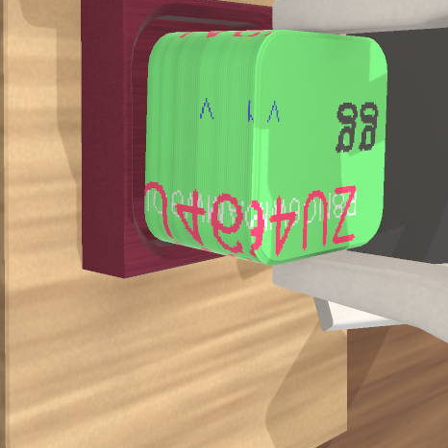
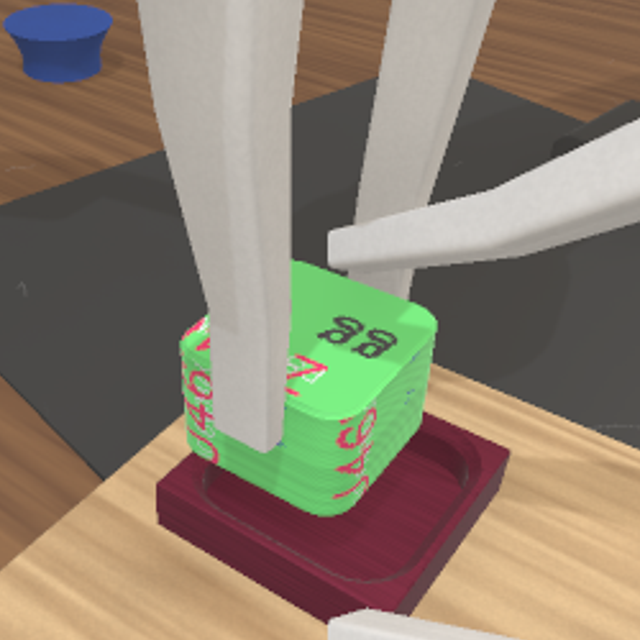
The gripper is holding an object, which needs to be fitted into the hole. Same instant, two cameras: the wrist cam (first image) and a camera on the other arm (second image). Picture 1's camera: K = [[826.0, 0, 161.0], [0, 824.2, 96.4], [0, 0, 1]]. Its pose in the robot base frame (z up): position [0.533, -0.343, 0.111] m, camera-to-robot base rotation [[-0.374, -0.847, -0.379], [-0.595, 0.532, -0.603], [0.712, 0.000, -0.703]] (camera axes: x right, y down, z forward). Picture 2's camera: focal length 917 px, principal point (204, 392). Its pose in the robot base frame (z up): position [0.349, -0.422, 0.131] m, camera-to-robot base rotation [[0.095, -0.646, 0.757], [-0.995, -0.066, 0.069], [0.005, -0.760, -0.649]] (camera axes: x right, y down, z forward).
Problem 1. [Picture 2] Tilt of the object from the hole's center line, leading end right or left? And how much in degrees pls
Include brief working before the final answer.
Leading end at (304, 429)
20 mm back along its center line: (308, 342)
If it were straight, that would be at (313, 341)
The difference has a component of 4.6 px left
At about 6.08 px/mm, that's 4.6 / 6.08 = 0.8 mm
Its back end leans asin(0.8 / 20) = 2° that way, so its leading end points right
Answer: 2 degrees right
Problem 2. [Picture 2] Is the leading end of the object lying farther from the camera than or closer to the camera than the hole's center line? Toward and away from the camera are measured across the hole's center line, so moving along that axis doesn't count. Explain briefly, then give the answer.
Picture 2: leading end at (304, 429), hole at (337, 465)
Picture 1: leading end at (215, 134), hole at (220, 129)
Let g be the gap along the axis, d the offset away from picture 2's camera, and s the offset to the right in picture 2
s ≈ -6.6 mm
In picture 2 it looks 5.4 mm out along the axis: 0.71 g + 0.7 d + 0.02 s = 5.4
In picture 1 it looks -0.8 mm out along the axis: 0.76 g - 0.33 d + 0.56 s = -0.8
Solving: g = 5.0 mm, d = 2.8 mm
Answer: Farther
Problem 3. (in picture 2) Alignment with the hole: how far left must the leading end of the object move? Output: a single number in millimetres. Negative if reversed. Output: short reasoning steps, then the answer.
Leading end at (304, 429), hole at (337, 465)
Gap along the axis ≈ 5.0 mm
Pushed straight in, it lands at (302, 449)
Its miss has a component of 36.9 px left
Scale that way ≈ 5.55 px/mm
Offset = 36.9 / 5.55 = 6.6 mm
Answer: -6.6
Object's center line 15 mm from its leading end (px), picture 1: (286, 141)
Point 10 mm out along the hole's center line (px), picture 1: (264, 130)
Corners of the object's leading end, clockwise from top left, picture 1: (149, 35), (276, 44), (271, 218), (143, 238)
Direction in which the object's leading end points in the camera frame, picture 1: [-0.69, -0.04, 0.72]
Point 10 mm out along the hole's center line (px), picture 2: (343, 424)
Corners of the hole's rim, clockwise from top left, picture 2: (182, 479), (303, 367), (487, 451), (381, 591)
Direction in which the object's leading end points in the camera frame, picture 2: [0.04, 0.75, 0.66]
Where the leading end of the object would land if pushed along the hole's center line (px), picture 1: (193, 133)
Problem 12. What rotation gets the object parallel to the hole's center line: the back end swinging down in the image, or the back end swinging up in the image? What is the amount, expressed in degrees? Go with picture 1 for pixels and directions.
2 degrees up
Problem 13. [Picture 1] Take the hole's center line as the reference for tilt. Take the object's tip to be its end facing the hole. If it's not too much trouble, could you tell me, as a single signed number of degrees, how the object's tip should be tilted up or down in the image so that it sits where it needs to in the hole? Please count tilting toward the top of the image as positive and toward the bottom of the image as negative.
-2°
